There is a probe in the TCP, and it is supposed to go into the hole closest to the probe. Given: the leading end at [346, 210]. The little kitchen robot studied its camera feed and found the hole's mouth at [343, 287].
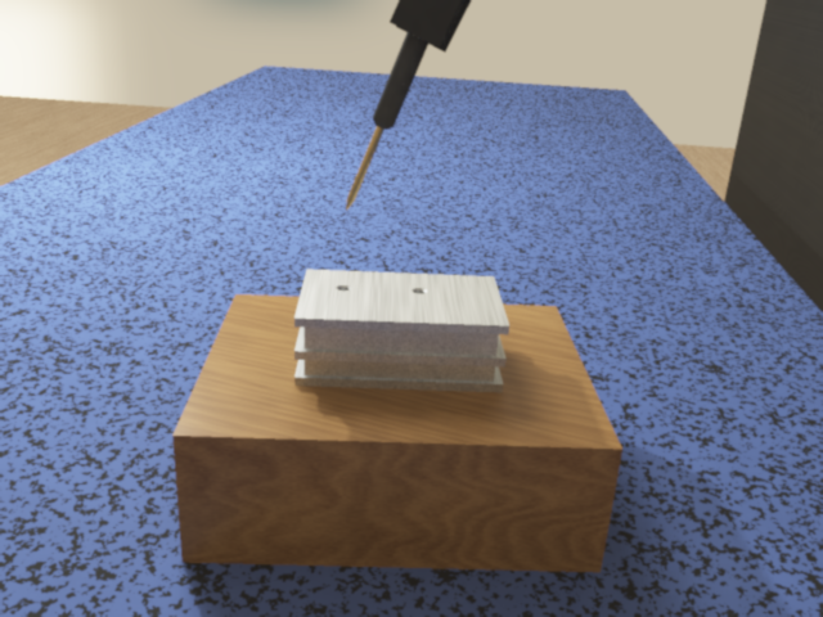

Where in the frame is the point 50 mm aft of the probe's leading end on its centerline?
[394, 93]
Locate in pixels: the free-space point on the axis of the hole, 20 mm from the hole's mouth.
[344, 242]
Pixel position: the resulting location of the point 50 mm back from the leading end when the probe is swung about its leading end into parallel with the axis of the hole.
[348, 82]
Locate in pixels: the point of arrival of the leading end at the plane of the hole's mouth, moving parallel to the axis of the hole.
[344, 285]
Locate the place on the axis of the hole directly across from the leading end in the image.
[345, 212]
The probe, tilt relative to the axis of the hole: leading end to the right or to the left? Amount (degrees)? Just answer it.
left, 20.5°
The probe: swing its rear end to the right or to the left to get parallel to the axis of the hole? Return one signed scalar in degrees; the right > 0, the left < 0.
-20.5
